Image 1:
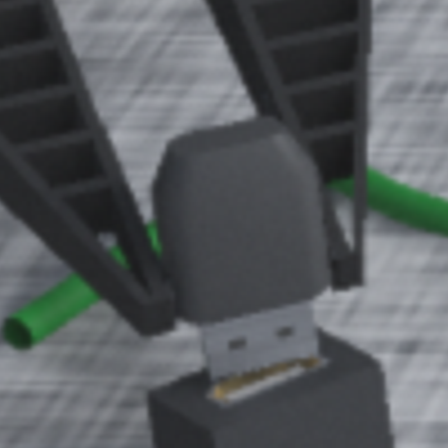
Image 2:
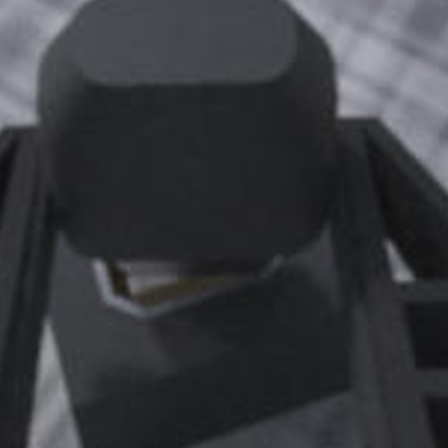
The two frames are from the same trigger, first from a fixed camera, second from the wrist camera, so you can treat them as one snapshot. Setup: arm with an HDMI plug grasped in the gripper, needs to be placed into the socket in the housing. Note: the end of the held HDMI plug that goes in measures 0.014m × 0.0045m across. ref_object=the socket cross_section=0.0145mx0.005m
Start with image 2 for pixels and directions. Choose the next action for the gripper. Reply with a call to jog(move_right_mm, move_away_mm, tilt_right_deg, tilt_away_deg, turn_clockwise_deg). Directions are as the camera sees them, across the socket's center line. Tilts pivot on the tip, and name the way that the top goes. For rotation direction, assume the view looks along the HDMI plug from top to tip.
jog(-0.1, 0.2, 0, 0, -17)
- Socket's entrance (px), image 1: [264, 376]
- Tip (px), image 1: [260, 360]
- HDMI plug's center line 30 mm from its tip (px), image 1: [227, 147]
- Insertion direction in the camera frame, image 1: [0.03, 0.89, 0.46]
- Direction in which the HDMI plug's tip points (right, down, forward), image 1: [0.03, 0.89, 0.46]
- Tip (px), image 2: [195, 251]
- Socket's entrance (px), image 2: [195, 260]
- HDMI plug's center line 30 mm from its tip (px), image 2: [184, 47]
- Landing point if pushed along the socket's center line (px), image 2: [196, 262]
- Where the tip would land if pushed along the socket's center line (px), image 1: [263, 376]
